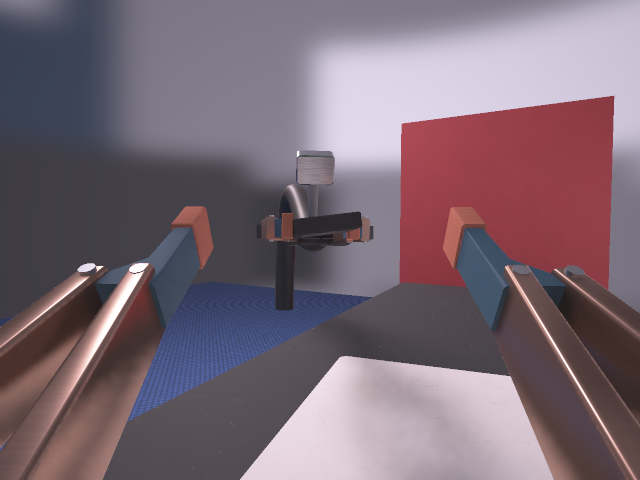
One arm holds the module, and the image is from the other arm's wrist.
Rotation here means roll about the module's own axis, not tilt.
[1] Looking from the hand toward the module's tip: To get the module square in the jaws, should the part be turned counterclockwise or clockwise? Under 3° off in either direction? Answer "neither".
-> Counterclockwise

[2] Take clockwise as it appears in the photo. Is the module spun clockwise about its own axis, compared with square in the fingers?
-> No
